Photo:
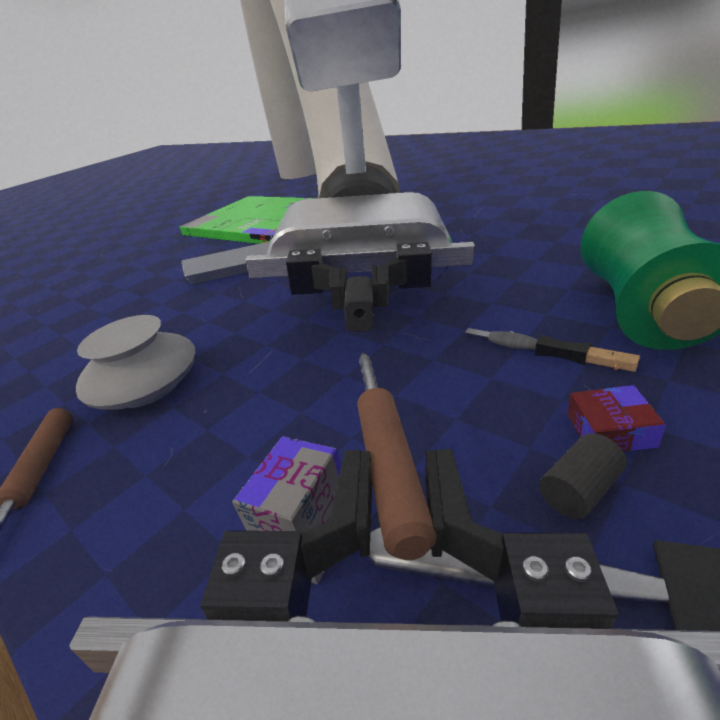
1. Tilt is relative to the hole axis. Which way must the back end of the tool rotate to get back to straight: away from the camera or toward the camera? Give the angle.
Away from the camera, 5°

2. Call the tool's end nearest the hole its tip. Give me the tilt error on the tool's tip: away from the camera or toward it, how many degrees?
Away from the camera, 5°

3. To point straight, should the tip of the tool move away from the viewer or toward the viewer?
toward

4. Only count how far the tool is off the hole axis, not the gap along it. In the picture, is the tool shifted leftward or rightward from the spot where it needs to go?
It's shifted rightward.

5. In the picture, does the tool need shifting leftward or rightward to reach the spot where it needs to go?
It needs shifting leftward.

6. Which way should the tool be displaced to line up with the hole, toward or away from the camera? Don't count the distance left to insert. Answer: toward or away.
toward

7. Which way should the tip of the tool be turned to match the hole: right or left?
Right
